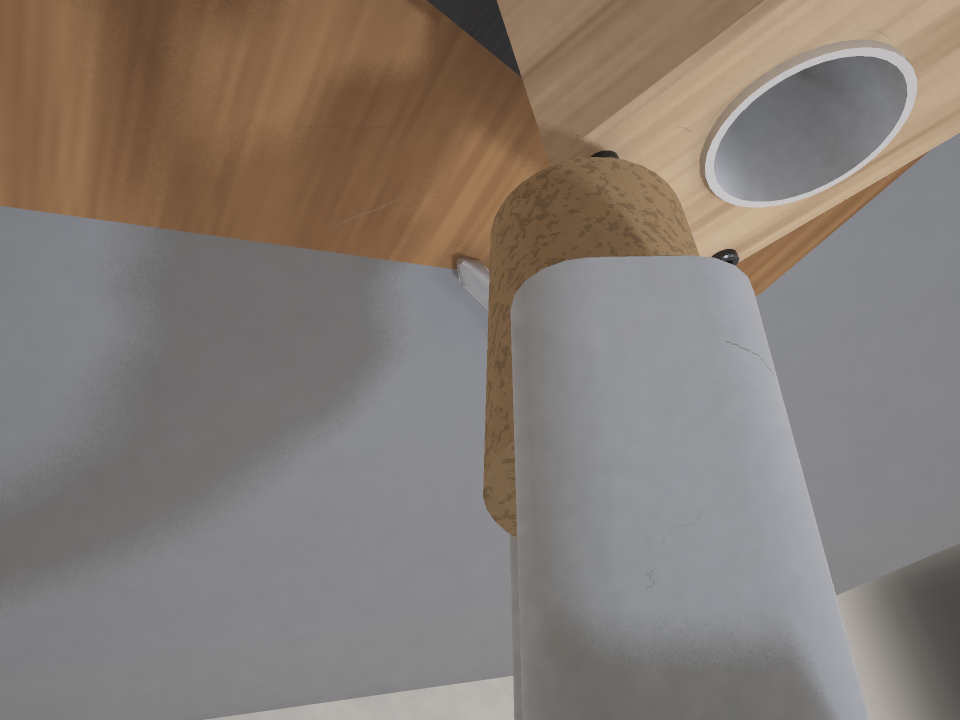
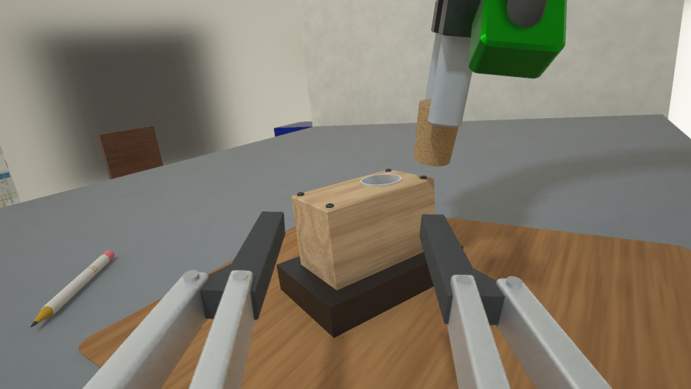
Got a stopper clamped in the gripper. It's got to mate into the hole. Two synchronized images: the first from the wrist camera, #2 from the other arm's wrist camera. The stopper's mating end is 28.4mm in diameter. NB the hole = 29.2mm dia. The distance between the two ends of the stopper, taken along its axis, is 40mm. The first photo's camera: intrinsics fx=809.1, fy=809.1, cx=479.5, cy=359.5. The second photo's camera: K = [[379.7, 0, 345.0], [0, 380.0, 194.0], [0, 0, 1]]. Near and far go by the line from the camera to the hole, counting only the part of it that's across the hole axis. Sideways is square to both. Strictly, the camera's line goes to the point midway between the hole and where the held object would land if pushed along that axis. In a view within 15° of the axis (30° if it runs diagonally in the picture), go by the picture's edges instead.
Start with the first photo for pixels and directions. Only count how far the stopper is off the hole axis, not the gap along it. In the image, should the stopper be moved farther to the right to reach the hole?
Yes

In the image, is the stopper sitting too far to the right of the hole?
No

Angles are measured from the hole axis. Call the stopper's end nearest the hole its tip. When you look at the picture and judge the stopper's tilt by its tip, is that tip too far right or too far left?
The tip is too far right.

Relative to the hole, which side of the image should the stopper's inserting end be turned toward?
Left

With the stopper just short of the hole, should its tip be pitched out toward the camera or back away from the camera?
Out toward the camera

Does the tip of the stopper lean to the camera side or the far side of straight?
It leans to the far side, by 15°.

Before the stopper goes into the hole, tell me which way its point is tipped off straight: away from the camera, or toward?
Away

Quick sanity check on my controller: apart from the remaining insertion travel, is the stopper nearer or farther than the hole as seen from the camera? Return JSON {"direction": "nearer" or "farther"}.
{"direction": "nearer"}

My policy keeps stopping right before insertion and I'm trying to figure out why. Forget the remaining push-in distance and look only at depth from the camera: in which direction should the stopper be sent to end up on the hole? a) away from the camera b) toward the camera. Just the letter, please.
a
